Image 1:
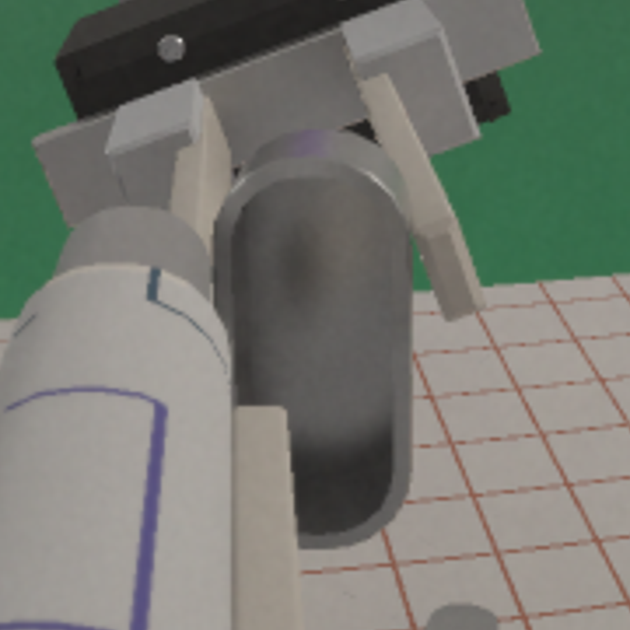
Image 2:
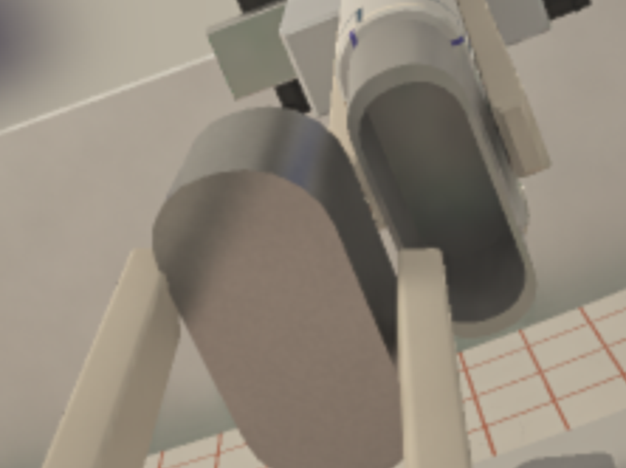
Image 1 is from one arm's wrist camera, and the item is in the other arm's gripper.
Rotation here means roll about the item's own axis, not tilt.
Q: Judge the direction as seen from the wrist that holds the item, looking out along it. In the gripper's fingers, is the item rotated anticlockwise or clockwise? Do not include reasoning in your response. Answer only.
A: Anticlockwise
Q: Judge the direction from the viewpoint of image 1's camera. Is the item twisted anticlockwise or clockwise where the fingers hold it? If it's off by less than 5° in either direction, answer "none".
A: Clockwise
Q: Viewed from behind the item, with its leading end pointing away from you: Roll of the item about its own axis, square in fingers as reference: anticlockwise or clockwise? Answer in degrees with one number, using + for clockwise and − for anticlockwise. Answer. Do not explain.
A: -19
